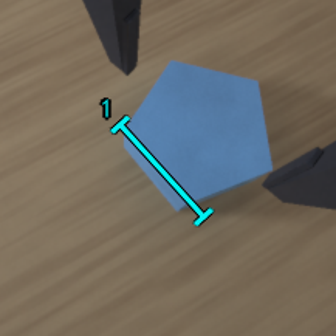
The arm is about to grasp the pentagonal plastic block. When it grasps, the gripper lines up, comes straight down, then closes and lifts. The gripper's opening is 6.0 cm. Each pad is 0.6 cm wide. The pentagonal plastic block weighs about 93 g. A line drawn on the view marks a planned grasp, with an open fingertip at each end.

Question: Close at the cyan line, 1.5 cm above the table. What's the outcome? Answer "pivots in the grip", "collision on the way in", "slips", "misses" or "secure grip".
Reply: secure grip
